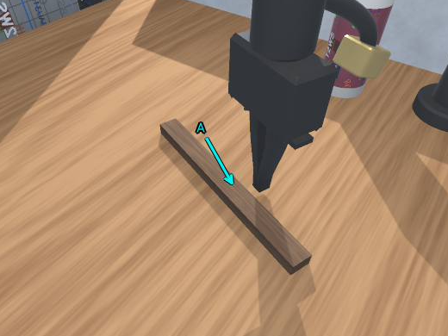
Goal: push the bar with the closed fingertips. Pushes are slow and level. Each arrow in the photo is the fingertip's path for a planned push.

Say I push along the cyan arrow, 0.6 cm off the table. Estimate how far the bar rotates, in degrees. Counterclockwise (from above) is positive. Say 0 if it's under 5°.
0
